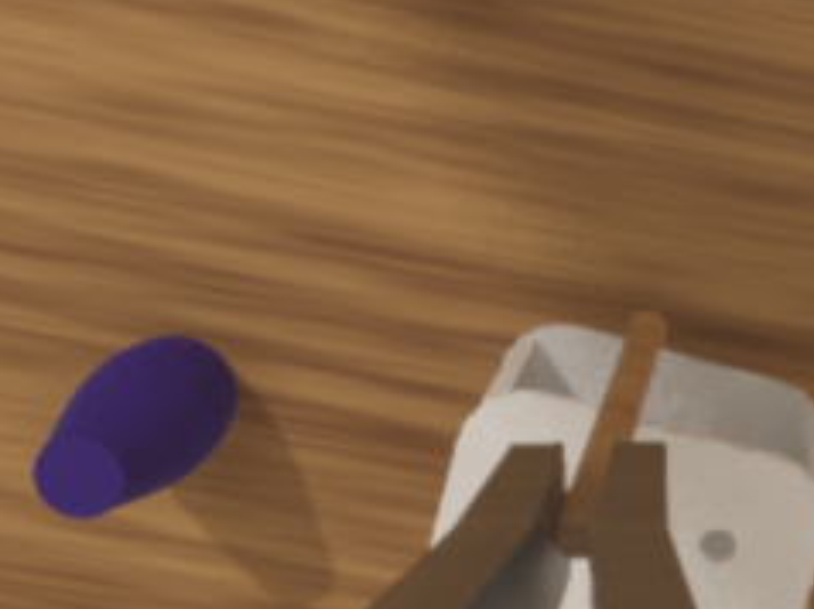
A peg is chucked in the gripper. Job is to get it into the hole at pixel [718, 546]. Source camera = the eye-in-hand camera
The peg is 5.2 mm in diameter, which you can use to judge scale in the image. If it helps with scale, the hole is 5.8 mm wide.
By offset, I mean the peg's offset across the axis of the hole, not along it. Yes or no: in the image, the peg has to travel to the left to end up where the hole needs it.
No

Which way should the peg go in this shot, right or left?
It should go right.
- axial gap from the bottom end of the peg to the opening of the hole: 4 mm
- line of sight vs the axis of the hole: 27.4 degrees
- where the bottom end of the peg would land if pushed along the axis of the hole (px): (651, 317)
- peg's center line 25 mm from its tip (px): (627, 388)
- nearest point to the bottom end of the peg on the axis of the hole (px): (716, 559)
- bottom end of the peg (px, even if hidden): (648, 326)

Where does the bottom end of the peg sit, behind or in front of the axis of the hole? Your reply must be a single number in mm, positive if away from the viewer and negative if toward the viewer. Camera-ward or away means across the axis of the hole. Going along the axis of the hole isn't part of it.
-35

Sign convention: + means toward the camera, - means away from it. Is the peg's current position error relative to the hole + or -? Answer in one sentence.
The error is +.

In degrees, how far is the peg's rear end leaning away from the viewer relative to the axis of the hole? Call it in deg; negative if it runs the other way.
0.0
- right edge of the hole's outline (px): (736, 549)
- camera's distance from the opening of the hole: 23.2 cm
